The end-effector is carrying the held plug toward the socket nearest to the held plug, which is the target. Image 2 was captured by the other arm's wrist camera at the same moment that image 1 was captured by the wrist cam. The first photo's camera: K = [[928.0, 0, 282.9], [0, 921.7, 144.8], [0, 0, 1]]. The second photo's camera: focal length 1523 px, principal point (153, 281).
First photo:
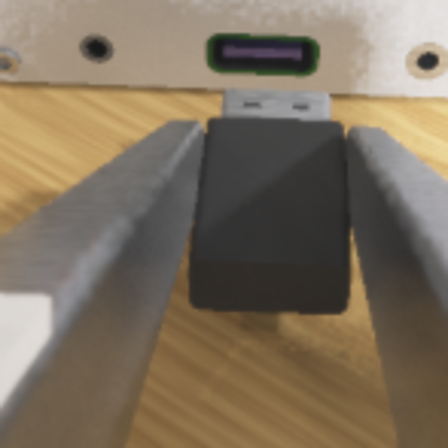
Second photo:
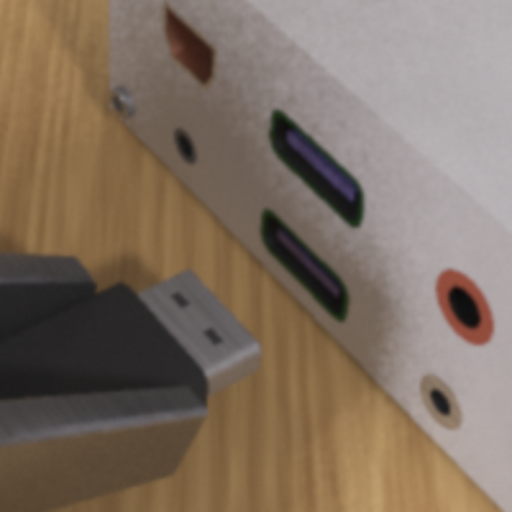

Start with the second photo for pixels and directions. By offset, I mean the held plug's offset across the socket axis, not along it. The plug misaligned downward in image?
Yes
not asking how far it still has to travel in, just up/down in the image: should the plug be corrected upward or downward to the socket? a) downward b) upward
b
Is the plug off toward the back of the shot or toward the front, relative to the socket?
Toward the front
